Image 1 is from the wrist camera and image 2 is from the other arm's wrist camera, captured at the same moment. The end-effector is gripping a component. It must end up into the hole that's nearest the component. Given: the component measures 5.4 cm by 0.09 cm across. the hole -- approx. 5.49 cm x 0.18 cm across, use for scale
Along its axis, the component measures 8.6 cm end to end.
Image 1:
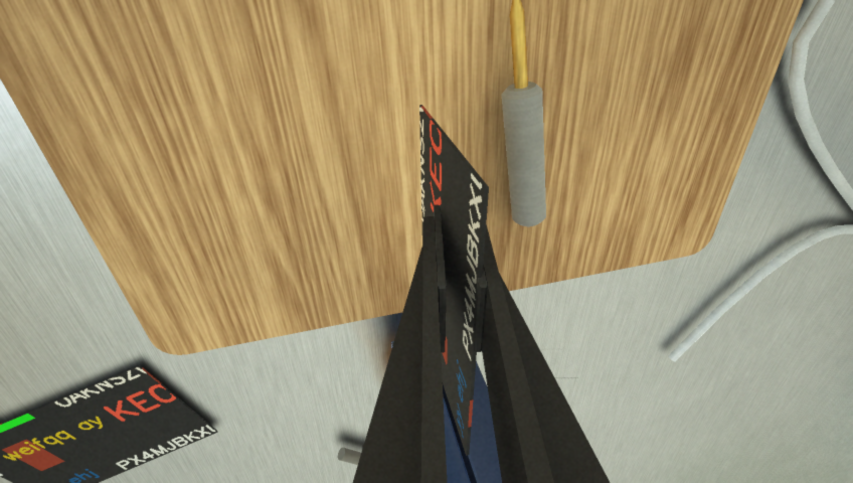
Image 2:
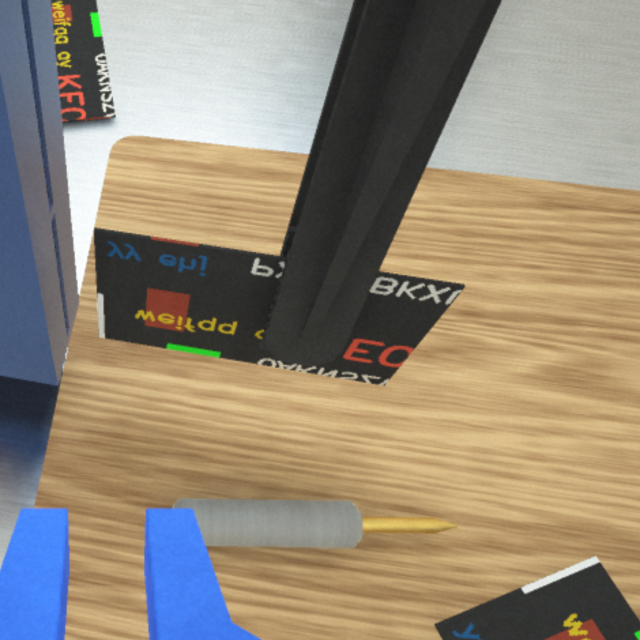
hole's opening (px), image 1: x=449, y=404
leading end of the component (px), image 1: x=443, y=381
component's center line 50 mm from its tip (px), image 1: x=444, y=262
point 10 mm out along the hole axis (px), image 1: x=449, y=385
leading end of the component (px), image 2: x=96, y=289
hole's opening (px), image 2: x=61, y=282
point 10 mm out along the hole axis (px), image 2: x=97, y=288
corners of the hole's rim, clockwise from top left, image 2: x=54, y=217, x=68, y=327, x=67, y=333, x=52, y=223
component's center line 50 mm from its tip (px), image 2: x=280, y=319
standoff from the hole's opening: 9.4 mm
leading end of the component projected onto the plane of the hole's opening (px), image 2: x=63, y=283
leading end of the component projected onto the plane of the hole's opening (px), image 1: x=442, y=398
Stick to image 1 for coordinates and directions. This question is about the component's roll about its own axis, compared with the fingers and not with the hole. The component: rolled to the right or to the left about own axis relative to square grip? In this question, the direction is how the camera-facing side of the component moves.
right
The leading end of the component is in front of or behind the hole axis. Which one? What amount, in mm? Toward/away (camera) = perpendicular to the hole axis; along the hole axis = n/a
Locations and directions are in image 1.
behind, 2.3 mm
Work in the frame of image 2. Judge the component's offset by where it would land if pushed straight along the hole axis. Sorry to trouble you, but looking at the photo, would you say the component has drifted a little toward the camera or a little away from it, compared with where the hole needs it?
away
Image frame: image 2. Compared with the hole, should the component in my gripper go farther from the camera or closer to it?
It should go closer to the camera.
